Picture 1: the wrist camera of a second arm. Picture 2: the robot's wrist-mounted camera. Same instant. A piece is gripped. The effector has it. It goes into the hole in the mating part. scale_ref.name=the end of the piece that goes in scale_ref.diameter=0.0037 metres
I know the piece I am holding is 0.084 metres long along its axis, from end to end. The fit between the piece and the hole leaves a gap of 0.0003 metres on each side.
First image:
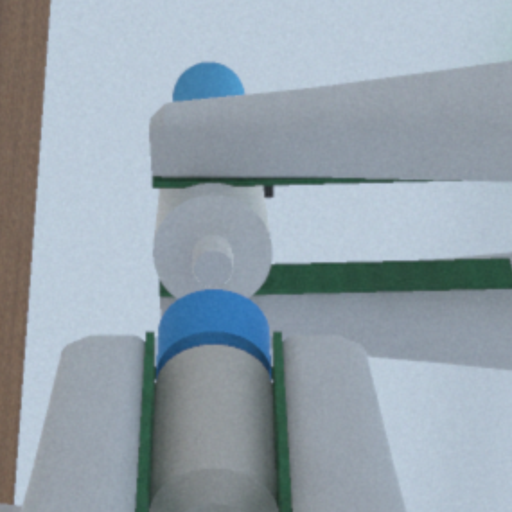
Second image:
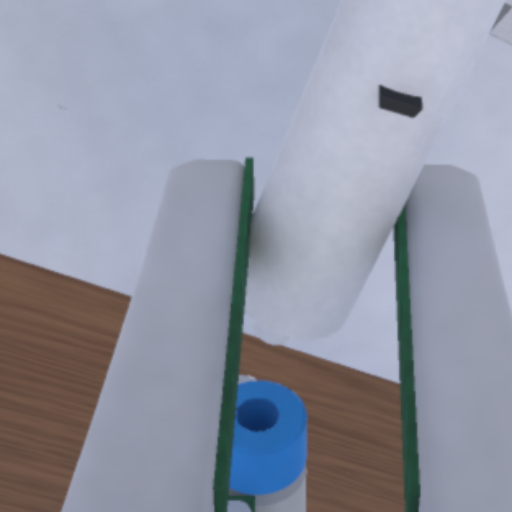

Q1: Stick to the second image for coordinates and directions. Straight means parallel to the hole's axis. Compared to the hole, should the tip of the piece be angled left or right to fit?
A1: Right.

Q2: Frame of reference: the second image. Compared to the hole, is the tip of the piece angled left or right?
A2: Left.

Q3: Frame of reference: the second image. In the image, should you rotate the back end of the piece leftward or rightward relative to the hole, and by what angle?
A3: Leftward, 18°

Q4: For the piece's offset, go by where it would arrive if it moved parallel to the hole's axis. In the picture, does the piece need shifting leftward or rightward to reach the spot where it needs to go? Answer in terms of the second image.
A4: It needs shifting leftward.

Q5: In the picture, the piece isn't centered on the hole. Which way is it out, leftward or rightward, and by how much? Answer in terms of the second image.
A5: Rightward, 1.5 mm

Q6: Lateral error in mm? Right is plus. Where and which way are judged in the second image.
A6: 1.5 mm
